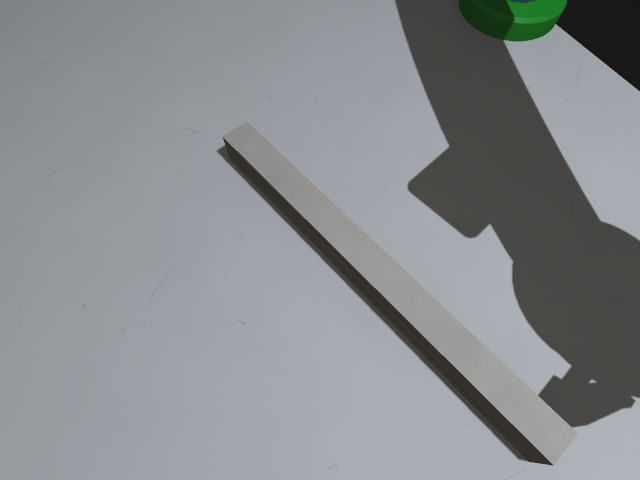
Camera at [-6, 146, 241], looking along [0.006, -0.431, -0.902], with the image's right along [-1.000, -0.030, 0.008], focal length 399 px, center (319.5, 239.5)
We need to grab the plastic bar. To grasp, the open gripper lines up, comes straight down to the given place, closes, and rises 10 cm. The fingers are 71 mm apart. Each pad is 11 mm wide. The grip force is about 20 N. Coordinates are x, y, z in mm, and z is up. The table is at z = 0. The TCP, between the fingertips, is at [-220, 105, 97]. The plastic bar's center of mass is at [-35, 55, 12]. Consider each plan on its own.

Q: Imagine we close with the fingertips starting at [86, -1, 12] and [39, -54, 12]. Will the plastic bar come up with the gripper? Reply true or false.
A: true

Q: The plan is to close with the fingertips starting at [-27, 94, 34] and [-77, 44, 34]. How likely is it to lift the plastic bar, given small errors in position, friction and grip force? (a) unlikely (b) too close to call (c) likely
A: a

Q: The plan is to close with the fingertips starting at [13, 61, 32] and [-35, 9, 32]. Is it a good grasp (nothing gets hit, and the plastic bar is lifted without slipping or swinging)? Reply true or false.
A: false

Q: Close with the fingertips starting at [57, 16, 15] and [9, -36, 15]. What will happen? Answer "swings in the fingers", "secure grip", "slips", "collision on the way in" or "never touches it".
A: secure grip

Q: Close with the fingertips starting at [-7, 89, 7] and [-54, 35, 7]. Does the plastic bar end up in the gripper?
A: Yes

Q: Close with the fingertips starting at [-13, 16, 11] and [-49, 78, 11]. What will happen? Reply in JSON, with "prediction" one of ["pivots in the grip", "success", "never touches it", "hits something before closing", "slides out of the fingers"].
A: {"prediction": "hits something before closing"}

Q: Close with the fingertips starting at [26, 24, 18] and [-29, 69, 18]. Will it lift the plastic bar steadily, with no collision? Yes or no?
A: No

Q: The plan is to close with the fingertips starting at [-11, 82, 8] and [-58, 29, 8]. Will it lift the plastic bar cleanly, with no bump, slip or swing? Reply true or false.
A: true

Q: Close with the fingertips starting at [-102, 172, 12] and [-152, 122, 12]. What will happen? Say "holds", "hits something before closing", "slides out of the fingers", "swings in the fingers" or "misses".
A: holds

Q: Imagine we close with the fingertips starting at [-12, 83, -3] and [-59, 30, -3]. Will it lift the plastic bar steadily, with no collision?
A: No.
